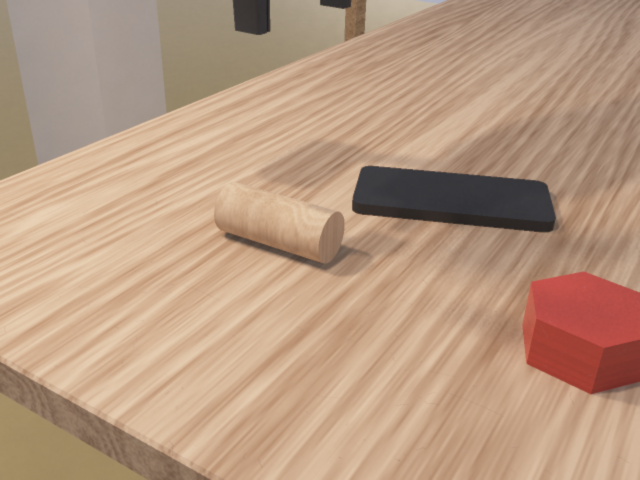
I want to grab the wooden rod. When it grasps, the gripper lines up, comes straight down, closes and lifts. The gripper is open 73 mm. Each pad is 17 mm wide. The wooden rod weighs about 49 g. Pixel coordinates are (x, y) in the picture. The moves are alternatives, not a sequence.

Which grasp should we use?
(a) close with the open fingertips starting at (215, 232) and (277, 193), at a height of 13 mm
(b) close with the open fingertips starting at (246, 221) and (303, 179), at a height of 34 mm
(a)

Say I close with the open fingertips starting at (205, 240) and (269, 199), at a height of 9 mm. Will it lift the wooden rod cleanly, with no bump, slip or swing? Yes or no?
Yes

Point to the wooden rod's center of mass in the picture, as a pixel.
(278, 221)

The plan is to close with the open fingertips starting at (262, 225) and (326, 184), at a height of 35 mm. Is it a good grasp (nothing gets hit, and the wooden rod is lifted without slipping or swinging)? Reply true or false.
false

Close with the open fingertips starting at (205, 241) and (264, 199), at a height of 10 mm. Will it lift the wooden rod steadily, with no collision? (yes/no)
yes

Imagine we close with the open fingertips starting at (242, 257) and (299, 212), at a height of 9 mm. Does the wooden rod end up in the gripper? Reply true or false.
true

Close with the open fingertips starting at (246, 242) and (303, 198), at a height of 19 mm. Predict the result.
It's held firmly, and lifts cleanly.

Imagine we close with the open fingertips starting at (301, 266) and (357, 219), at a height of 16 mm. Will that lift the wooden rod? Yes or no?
Yes
